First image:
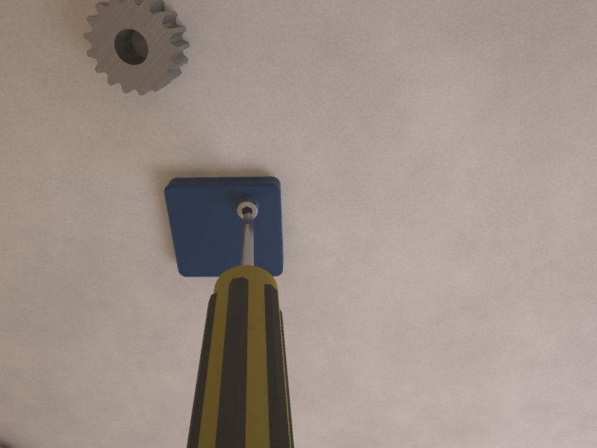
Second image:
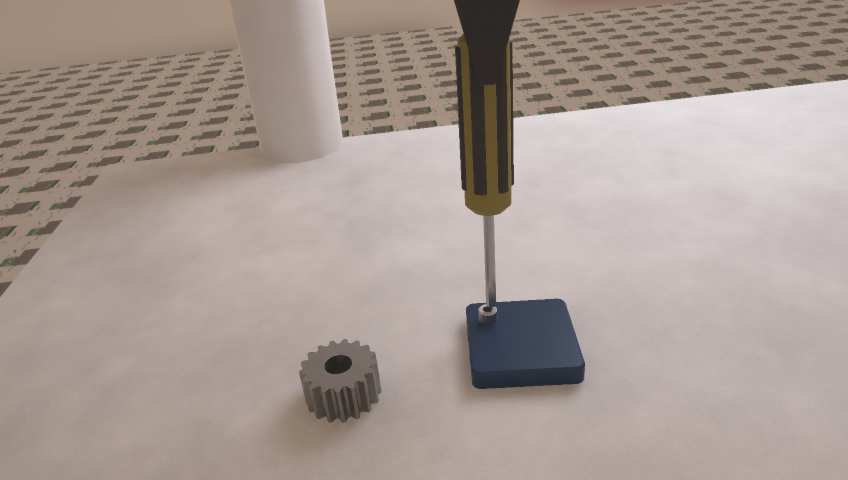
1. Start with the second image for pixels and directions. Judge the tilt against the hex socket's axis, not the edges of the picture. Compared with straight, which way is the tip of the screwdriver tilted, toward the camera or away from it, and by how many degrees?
Toward the camera, 5.8°
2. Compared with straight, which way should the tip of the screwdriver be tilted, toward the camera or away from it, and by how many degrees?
Away from the camera, 5.8°
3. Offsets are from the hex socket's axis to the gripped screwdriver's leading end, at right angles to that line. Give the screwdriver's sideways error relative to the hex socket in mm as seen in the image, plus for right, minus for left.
+2 mm
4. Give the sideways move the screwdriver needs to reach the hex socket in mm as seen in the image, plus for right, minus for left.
-2 mm
